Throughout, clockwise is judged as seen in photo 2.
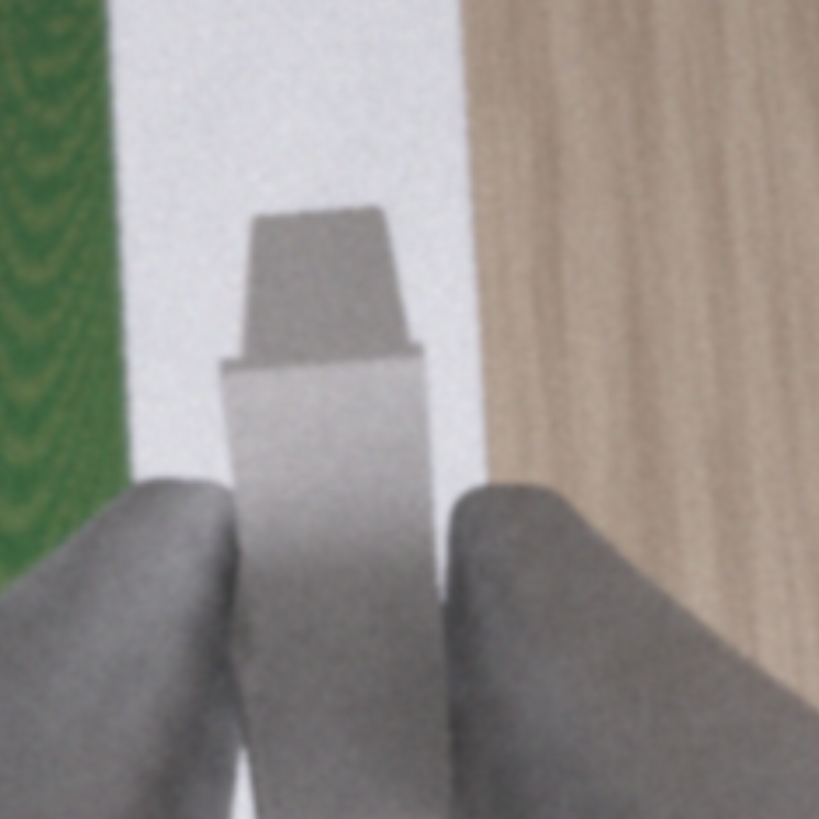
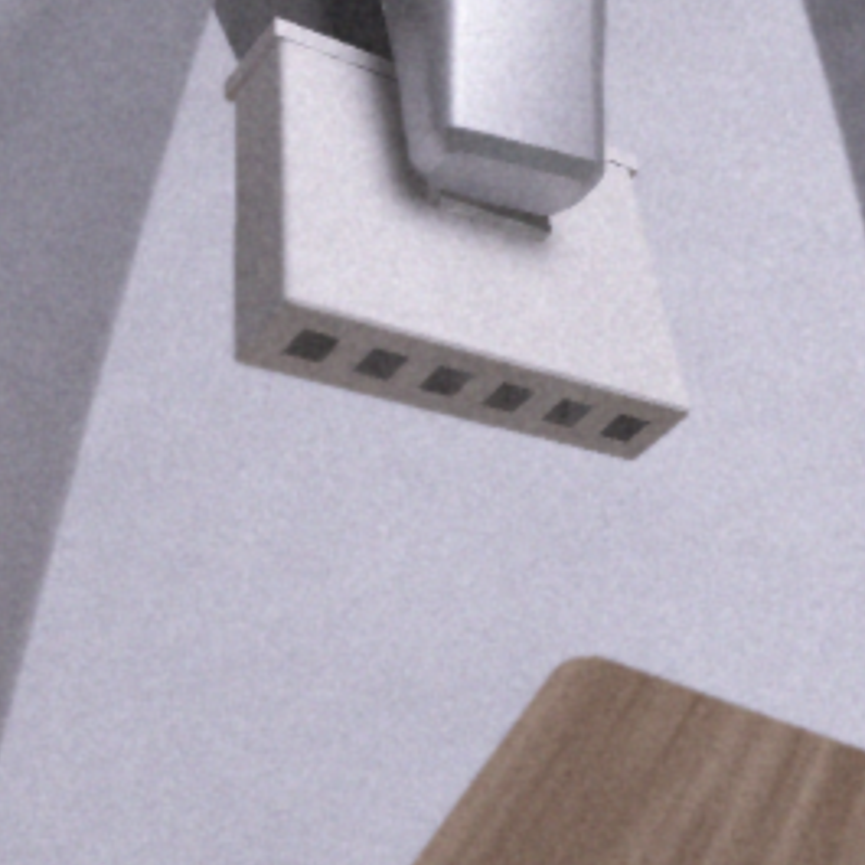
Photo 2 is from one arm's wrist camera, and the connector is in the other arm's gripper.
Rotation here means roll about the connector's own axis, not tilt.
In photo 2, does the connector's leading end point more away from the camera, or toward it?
Toward
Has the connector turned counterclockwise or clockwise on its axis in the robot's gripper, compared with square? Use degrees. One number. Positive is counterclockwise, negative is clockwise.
-5.6
